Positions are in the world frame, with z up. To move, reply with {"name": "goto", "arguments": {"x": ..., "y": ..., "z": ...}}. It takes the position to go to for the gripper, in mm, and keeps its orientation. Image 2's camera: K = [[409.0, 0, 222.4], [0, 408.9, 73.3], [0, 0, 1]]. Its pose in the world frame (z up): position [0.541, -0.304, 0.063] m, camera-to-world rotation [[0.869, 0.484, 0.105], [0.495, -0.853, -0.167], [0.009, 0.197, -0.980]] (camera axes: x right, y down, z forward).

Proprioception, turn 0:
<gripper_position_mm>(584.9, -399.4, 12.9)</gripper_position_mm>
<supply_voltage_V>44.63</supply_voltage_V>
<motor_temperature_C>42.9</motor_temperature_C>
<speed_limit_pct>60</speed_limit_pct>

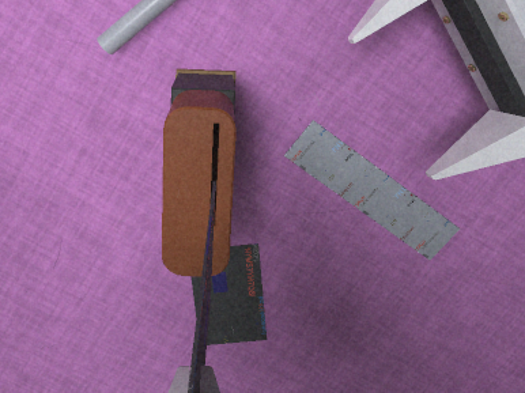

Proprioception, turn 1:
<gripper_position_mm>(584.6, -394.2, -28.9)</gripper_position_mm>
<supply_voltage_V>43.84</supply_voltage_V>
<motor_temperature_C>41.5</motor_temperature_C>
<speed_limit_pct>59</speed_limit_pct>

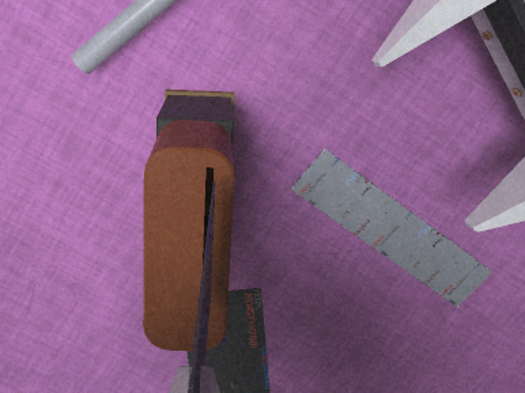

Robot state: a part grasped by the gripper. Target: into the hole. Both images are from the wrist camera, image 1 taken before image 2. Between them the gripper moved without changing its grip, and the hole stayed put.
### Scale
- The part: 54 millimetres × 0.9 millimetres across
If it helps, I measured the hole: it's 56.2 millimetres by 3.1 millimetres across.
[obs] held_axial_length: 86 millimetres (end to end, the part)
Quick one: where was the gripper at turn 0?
(584.9, -399.4, 12.9)
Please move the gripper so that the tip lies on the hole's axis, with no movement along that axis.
{"name": "goto", "arguments": {"x": 583.1, "y": -395.5, "z": -28.9}}
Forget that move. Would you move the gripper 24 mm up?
{"name": "goto", "arguments": {"x": 584.6, "y": -394.2, "z": -4.9}}
